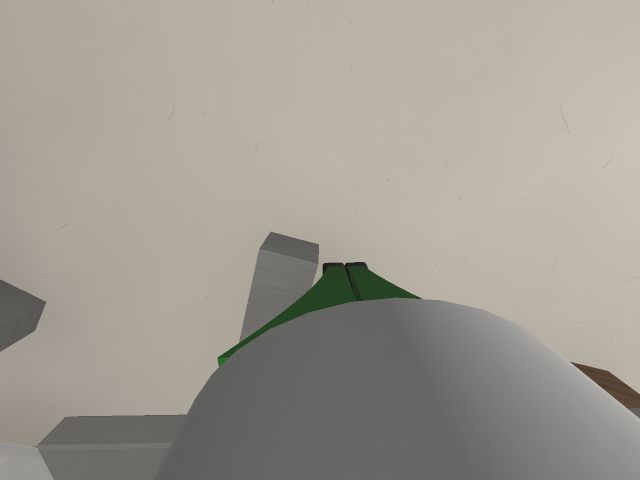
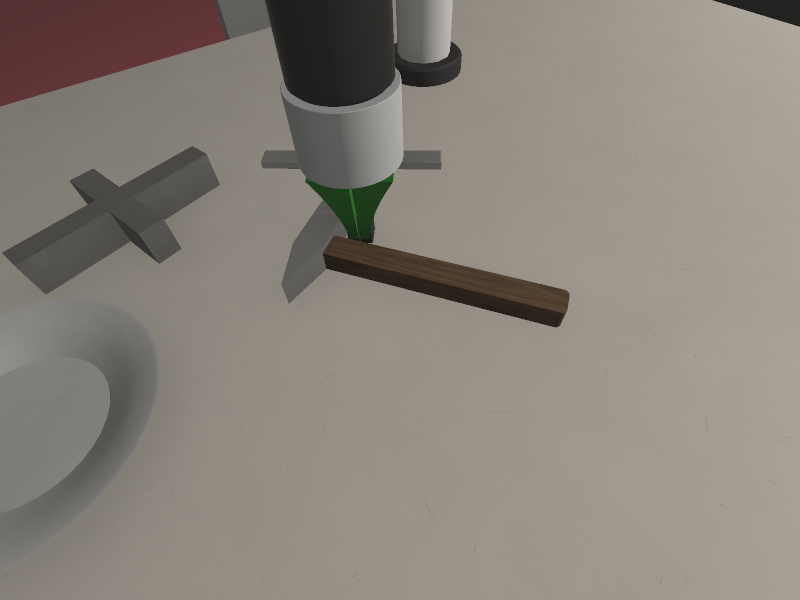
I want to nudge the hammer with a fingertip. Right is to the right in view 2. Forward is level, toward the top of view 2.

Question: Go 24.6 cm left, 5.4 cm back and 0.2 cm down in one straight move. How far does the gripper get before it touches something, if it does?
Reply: About 0.3 cm
